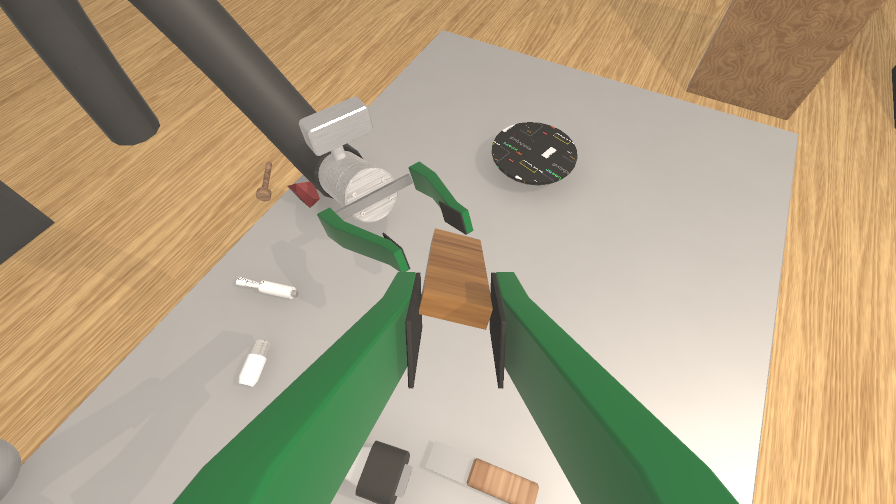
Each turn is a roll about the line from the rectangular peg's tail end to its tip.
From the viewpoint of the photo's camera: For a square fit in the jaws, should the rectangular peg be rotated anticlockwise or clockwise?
anticlockwise
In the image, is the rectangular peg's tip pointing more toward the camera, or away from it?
away
